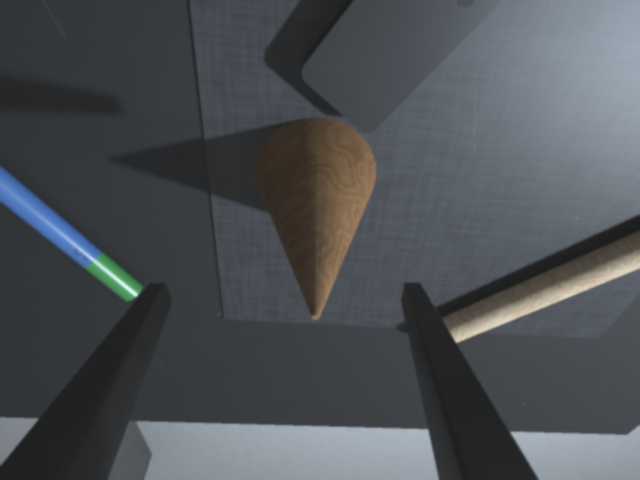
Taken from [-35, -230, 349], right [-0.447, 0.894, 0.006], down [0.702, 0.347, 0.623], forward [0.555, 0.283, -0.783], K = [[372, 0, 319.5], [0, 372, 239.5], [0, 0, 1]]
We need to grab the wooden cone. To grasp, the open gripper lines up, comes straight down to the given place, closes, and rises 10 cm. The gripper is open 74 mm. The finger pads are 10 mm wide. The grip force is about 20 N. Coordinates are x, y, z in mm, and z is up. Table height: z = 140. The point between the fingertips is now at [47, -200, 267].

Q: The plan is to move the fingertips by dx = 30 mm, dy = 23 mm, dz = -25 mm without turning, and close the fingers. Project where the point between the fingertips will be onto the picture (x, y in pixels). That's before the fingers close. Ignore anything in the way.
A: [311, 309]

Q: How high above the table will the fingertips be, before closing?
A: 102 mm

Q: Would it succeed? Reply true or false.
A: false
